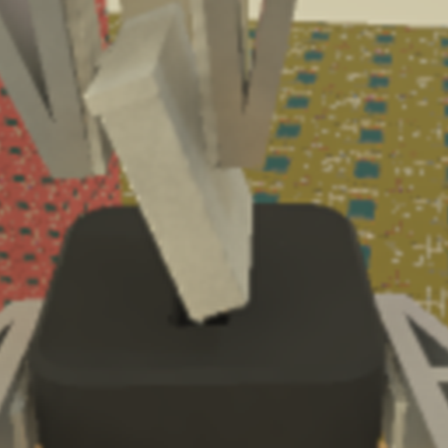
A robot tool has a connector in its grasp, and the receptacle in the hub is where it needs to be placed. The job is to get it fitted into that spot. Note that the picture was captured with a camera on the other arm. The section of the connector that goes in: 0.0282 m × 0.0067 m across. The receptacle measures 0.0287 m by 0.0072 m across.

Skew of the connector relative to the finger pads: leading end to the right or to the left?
right
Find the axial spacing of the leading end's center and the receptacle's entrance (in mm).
5 mm
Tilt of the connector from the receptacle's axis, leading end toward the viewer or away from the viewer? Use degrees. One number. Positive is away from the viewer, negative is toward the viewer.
-1
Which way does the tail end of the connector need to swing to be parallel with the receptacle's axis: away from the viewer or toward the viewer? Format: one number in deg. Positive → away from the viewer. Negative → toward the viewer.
-1
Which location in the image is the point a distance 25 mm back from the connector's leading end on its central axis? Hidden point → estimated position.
[146, 67]
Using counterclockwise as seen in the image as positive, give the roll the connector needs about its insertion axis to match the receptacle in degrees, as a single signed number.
3
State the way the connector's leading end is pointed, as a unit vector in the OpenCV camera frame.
[0.34, 0.82, 0.46]
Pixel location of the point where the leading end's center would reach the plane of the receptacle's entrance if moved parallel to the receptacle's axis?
[226, 293]
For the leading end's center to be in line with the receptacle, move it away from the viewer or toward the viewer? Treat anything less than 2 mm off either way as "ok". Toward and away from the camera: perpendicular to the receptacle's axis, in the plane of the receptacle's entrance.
away
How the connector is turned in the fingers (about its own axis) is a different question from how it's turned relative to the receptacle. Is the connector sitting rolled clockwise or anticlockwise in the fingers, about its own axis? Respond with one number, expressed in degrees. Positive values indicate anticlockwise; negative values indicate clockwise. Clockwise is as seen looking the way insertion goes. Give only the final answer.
0
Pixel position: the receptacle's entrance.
[201, 268]
